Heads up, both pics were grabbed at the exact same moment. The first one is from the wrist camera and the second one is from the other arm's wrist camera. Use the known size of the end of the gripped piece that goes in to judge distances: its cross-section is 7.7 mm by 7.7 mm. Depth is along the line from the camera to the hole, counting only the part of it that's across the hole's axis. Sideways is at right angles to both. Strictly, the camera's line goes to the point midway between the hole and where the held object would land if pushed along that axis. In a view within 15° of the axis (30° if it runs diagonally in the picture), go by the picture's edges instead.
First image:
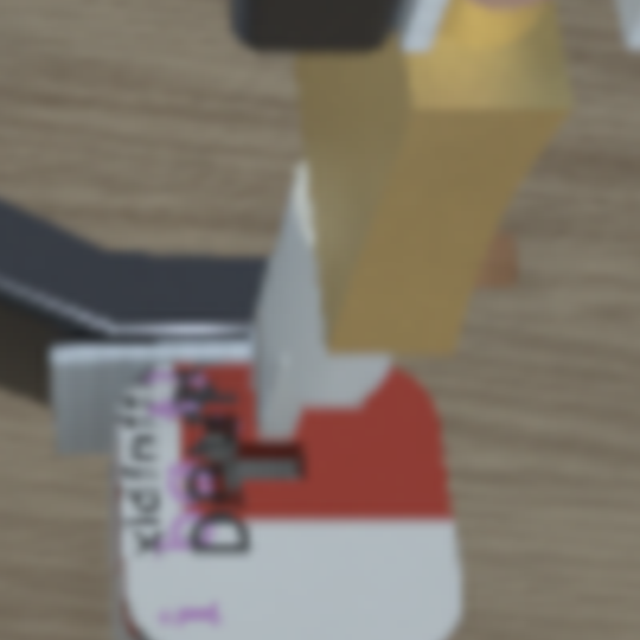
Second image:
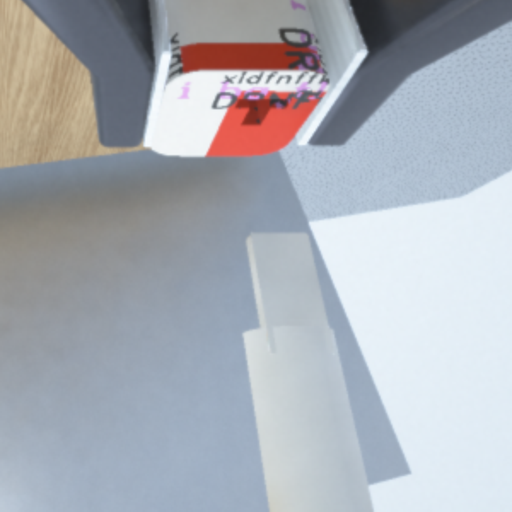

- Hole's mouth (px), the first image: (256, 461)
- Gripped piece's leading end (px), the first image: (305, 387)
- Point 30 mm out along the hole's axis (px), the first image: (303, 318)
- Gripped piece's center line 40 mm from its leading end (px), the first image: (392, 140)
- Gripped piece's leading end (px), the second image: (270, 241)
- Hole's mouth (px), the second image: (257, 112)
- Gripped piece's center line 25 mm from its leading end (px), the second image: (309, 451)
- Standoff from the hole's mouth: 20.0 mm
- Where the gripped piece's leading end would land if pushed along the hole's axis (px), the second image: (247, 116)
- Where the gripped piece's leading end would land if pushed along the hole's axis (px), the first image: (274, 476)
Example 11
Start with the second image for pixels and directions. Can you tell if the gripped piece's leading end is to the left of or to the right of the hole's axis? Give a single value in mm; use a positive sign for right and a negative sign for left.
-1.7
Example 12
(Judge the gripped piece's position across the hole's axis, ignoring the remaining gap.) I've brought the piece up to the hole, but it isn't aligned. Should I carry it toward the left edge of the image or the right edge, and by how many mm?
The right edge, 1.7 mm
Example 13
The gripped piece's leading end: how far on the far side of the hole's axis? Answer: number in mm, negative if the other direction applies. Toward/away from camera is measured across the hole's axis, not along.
0.8
